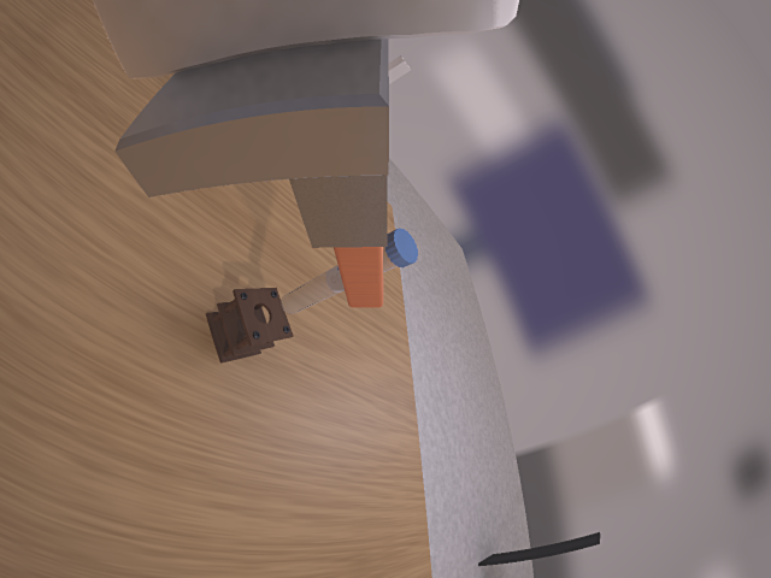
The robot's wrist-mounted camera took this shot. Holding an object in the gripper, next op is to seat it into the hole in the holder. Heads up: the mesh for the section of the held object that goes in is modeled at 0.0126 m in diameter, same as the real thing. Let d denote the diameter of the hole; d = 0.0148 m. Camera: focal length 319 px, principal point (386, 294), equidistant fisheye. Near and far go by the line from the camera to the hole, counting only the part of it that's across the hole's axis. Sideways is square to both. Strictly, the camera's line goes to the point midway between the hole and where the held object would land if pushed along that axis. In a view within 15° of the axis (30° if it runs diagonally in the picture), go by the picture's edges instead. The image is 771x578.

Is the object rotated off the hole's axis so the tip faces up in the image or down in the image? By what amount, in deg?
Up, 2°
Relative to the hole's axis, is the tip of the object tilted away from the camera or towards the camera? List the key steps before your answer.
Tip at (289, 304)
50 mm back along its center line: (342, 277)
If it were straight, that would be at (351, 266)
The difference has a component of 11.1 px towards the camera
At about 0.99 px/mm, that's 11.1 / 0.99 = 11.2 mm
Its tail end leans asin(11.2 / 50) = 13° that way, so its tip points away from the camera
Answer: Away
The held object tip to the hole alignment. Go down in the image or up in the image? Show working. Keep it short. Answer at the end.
Tip at (289, 304), hole at (263, 313)
Gap along the axis ≈ 27.4 mm
Pushed straight in, it lands at (263, 321)
Its miss has a component of 6.6 px down in the image
Scale that way ≈ 1.52 px/mm
Offset = 6.6 / 1.52 = 4.3 mm
Answer: Up
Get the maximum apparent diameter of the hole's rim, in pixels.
22 px
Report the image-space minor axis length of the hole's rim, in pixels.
16 px
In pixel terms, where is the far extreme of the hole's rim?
(269, 309)
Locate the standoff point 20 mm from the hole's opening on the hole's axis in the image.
(281, 301)
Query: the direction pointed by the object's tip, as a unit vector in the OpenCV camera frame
[-0.73, 0.29, 0.61]
